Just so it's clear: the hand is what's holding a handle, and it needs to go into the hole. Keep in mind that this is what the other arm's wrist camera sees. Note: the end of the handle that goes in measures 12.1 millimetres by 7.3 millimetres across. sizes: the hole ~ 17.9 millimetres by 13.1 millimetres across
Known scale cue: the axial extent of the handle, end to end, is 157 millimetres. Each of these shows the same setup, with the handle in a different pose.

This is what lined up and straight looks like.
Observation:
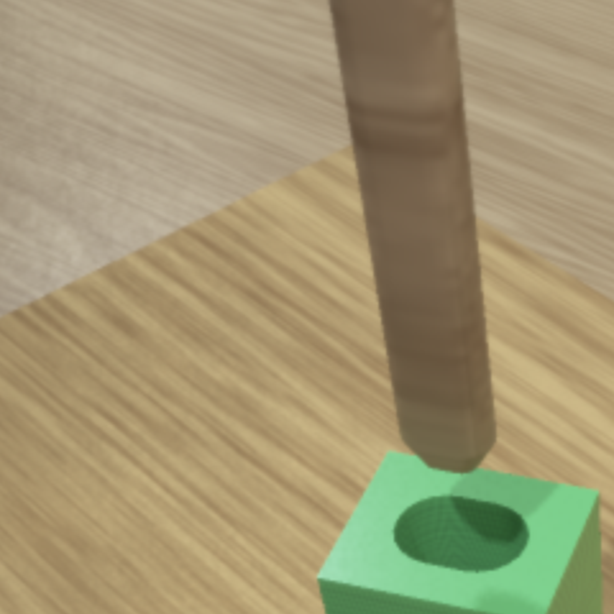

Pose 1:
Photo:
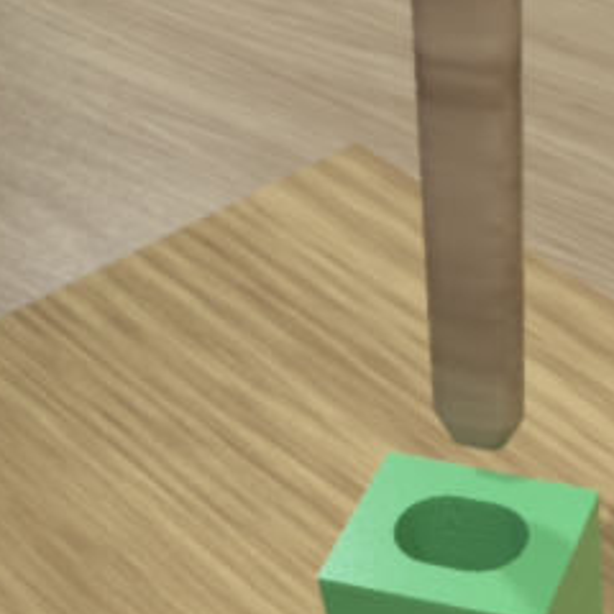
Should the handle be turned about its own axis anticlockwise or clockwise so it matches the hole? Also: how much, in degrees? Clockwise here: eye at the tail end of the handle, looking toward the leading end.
anticlockwise, 4°
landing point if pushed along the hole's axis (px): (484, 487)

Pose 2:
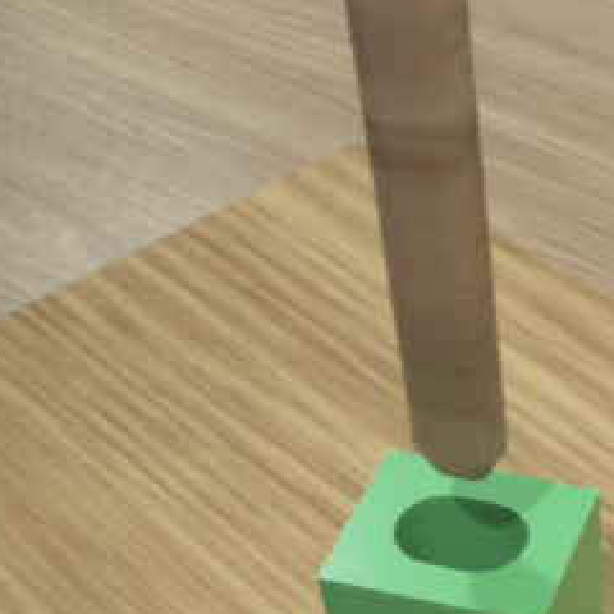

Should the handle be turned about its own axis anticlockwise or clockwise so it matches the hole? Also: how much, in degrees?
0°
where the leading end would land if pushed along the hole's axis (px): (469, 518)

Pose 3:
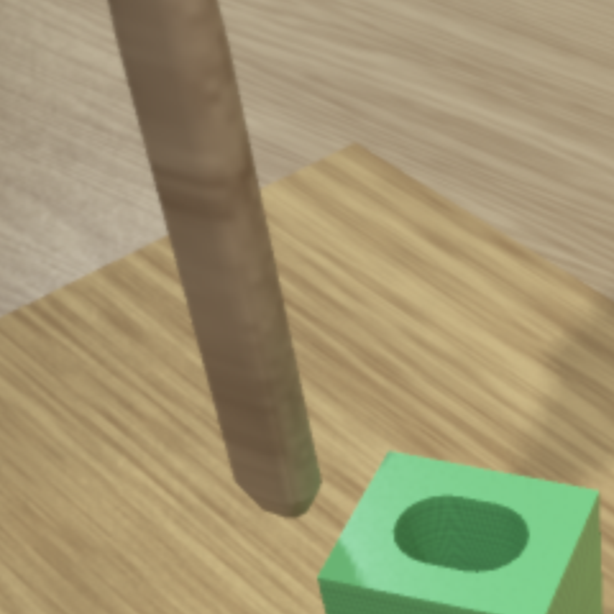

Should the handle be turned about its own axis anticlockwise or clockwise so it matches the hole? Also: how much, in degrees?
anticlockwise, 11°
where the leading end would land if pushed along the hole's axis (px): (286, 515)
